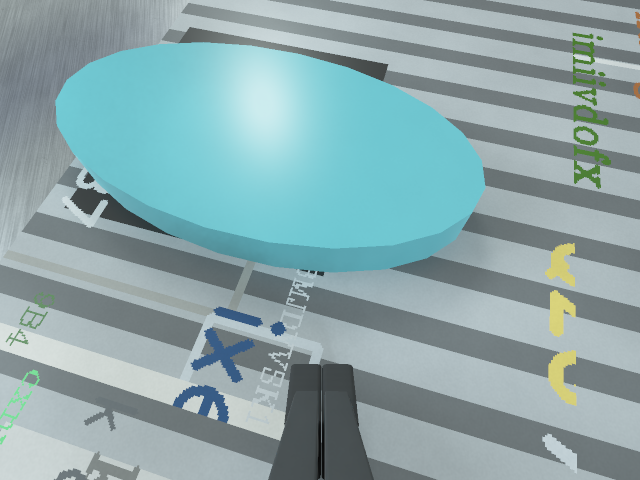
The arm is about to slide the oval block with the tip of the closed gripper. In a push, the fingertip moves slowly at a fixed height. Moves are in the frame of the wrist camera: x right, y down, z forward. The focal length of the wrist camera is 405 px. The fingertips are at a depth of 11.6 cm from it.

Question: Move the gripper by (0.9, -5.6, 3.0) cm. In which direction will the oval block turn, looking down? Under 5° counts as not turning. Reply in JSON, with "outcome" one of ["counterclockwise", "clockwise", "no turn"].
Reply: {"outcome": "counterclockwise"}

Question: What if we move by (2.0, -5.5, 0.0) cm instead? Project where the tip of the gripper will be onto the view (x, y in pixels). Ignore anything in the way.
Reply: (391, 200)
